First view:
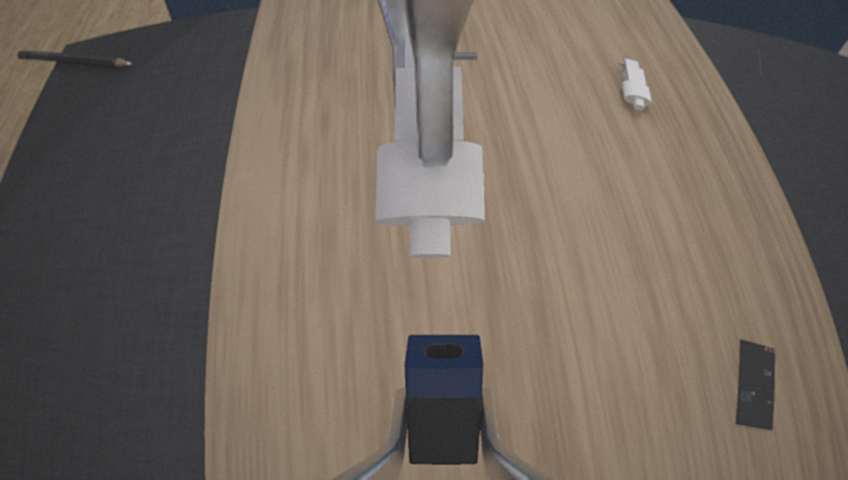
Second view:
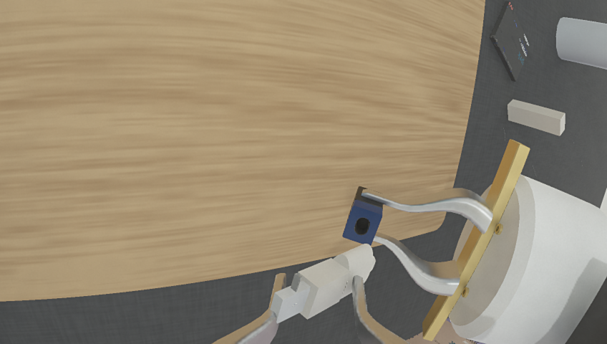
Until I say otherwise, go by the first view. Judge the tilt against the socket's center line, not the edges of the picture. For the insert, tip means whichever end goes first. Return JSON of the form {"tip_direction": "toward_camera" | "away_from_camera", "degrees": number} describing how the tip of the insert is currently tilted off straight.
{"tip_direction": "toward_camera", "degrees": 29.9}
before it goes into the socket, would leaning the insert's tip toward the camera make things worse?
yes
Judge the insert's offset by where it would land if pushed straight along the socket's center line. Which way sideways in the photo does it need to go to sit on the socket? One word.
right
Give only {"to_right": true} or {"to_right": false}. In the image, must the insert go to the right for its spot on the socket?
{"to_right": true}
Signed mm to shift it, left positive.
-2.5 mm
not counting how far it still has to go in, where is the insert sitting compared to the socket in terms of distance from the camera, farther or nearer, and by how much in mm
nearer, 5.5 mm
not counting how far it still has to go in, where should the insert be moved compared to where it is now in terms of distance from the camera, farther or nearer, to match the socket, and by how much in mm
farther, 5.5 mm
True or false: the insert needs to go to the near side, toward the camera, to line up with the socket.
False
